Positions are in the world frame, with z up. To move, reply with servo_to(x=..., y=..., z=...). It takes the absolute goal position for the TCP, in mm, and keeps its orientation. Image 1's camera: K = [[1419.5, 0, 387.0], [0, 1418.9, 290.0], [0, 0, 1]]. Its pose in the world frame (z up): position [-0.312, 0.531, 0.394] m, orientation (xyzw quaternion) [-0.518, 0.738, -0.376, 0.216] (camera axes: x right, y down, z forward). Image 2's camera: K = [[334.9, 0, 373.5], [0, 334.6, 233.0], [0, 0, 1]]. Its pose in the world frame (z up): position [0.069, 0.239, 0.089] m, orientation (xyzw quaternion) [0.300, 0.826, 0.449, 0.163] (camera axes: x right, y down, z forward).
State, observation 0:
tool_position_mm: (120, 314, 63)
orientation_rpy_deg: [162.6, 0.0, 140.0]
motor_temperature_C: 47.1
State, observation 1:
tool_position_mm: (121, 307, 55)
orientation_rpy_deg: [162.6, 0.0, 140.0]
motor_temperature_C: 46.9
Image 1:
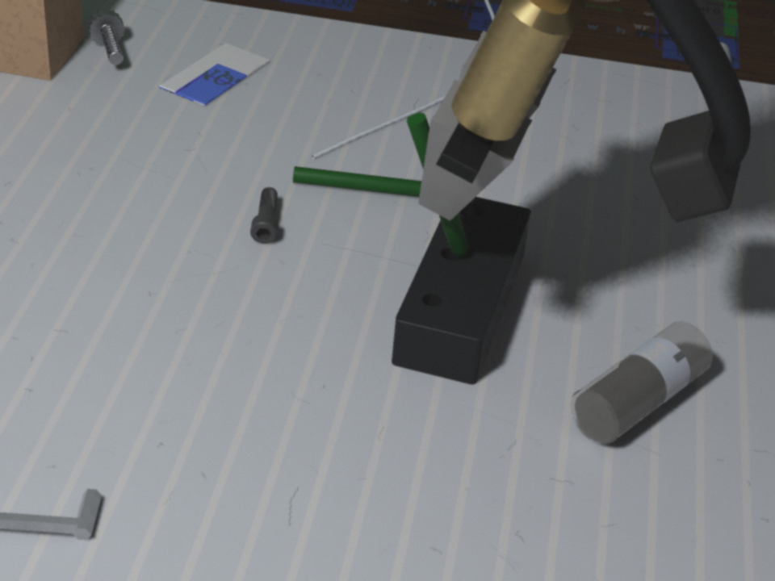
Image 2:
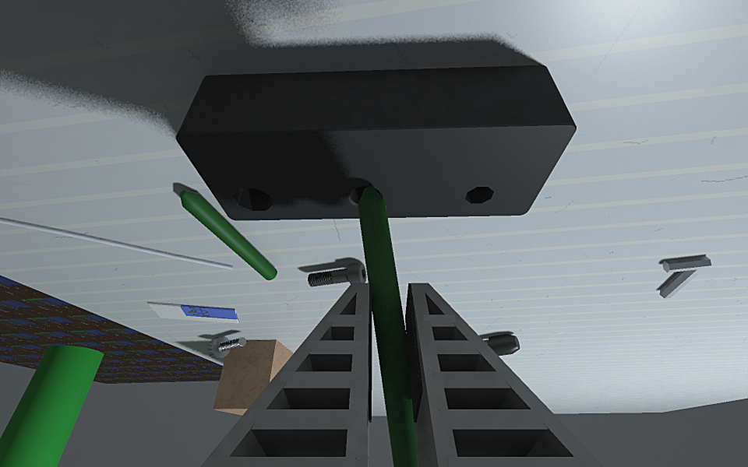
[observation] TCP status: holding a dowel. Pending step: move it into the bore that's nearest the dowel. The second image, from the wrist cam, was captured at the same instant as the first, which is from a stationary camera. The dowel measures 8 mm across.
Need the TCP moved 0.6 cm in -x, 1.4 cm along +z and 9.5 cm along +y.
servo_to(x=115, y=402, z=69)
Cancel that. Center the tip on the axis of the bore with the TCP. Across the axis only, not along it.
servo_to(x=125, y=310, z=55)
